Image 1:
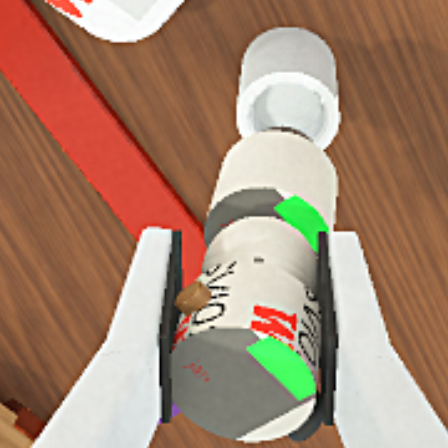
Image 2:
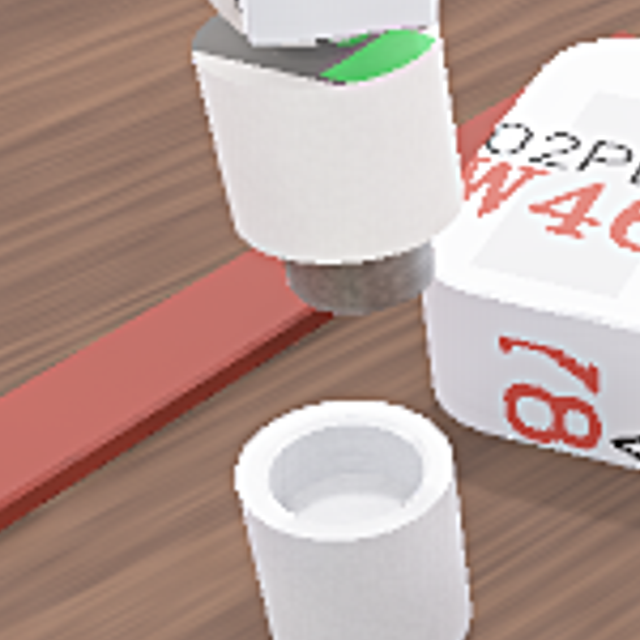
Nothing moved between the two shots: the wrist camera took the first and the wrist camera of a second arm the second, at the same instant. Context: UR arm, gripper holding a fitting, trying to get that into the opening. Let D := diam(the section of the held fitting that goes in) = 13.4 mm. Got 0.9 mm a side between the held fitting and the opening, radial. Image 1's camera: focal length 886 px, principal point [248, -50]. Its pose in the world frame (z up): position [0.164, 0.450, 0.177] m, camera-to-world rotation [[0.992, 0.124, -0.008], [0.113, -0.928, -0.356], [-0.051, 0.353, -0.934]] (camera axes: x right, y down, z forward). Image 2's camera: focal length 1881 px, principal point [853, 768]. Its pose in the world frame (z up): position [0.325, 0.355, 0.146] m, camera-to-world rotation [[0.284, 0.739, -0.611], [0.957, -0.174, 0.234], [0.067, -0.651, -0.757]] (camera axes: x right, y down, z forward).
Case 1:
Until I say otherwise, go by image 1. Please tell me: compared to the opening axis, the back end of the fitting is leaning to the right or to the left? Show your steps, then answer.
Leading end at [283, 156]
30 mm back along its center line: [260, 275]
If it were straight, that would be at [280, 272]
The difference has a component of 19.6 px to the left
At about 6.77 px/mm, that's 19.6 / 6.77 = 2.9 mm
Its back end leans asin(2.9 / 30) = 6° that way, so its leading end points to the right
Answer: left
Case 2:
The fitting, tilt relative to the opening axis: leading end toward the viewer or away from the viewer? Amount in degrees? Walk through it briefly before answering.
Leading end at [283, 156]
30 mm back along its center line: [260, 275]
If it were straight, that would be at [280, 272]
The difference has a component of 3.7 px away from the viewer
At about 5.46 px/mm, that's 3.7 / 5.46 = 0.7 mm
Its back end leans asin(0.7 / 30) = 1° that way, so its leading end points toward the viewer
Answer: 1° toward
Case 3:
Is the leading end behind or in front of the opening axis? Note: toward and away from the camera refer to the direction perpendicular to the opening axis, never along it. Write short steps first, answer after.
Image 1: leading end at [283, 156], opening at [287, 117]
Image 2: leading end at [363, 277], opening at [345, 468]
Let g be the gap along the axis, d the offset away from image 1's camera, and s the offset to the right in image 1
s ≈ -0.6 mm
In image 1 it looks 6.9 mm out along the axis: 0.52 g + 0.85 d = 6.9
In image 2 it looks 16.8 mm out along the axis: 0.77 g - 0.07 d - 0.64 s = 16.8
Solving: g = 20.9 mm, d = -4.7 mm
Answer: in front
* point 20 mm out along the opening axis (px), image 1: [286, 175]
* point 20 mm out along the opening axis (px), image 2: [315, 298]
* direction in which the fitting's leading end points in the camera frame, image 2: [-0.01, 0.71, 0.70]
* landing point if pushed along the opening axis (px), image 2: [390, 454]
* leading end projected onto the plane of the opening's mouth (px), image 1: [285, 97]
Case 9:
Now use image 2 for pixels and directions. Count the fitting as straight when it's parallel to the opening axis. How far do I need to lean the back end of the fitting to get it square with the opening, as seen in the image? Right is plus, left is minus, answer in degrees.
2°
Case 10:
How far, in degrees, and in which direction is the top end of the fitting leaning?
2° to the left
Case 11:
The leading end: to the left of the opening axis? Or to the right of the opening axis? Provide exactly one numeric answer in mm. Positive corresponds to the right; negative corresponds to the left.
4.6
